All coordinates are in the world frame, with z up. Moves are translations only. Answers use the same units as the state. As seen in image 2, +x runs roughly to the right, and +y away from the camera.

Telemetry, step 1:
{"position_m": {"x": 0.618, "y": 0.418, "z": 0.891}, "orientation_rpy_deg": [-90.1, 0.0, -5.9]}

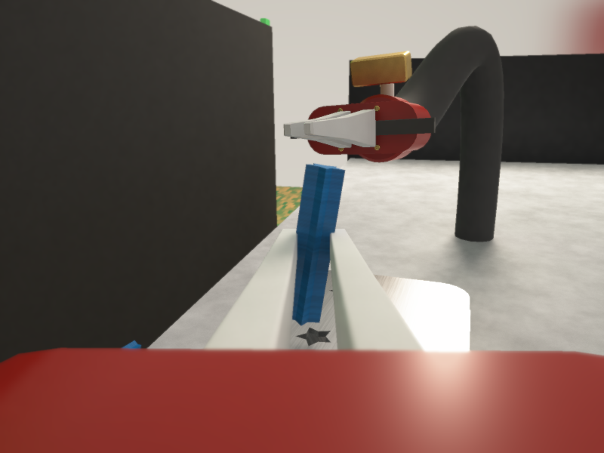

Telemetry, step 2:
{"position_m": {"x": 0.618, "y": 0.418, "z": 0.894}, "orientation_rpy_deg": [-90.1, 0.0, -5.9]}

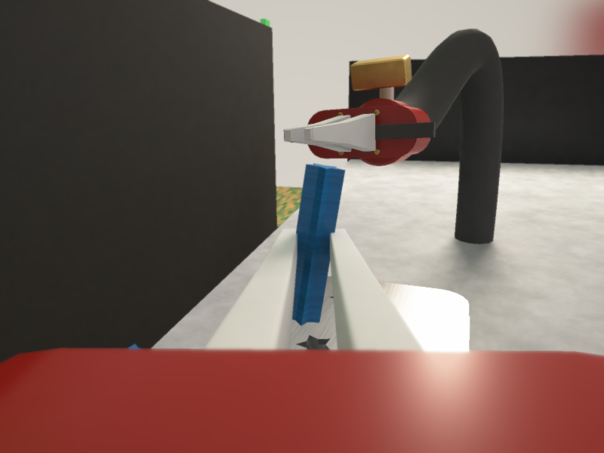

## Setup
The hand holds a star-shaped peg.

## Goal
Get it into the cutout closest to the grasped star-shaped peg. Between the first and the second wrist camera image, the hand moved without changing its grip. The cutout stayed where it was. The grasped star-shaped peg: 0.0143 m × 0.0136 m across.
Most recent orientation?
[-90.1, 0.0, -5.9]
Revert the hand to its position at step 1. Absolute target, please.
{"x": 0.618, "y": 0.418, "z": 0.891}
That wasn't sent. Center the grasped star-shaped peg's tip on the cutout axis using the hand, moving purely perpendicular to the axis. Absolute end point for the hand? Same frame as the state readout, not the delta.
{"x": 0.623, "y": 0.418, "z": 0.894}
